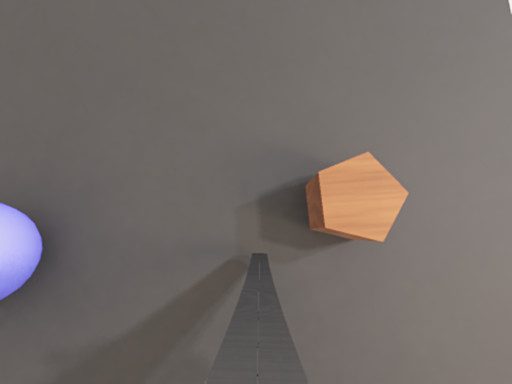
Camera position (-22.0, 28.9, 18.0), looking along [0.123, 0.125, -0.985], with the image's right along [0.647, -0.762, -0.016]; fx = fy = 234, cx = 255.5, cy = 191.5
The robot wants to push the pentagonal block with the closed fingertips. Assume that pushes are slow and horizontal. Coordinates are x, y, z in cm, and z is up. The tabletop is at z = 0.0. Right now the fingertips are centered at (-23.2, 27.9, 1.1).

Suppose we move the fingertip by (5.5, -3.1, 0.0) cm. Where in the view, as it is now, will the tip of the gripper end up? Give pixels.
(343, 226)

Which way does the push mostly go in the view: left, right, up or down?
right

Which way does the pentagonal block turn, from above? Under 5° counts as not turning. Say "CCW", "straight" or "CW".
CCW

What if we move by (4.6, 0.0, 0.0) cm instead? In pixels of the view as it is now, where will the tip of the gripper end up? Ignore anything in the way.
(300, 207)
